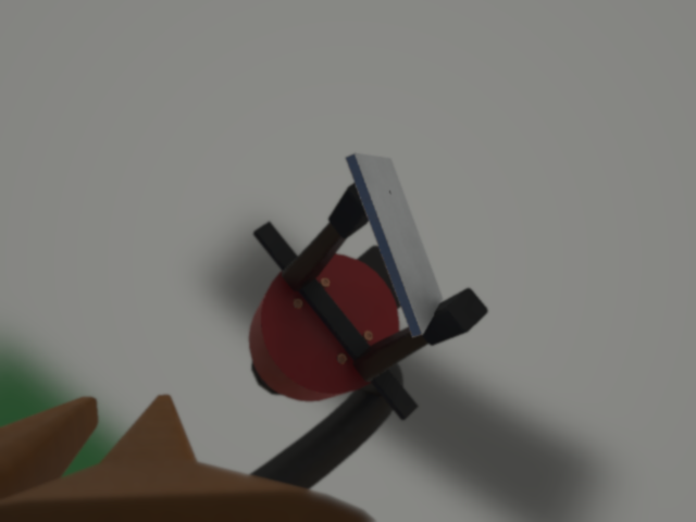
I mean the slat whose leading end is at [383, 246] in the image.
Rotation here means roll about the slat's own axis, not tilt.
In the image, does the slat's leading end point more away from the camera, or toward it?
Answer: toward

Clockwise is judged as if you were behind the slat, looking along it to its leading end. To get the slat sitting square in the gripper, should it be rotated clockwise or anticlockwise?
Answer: clockwise

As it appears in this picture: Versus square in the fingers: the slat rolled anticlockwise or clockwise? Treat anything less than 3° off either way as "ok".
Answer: clockwise
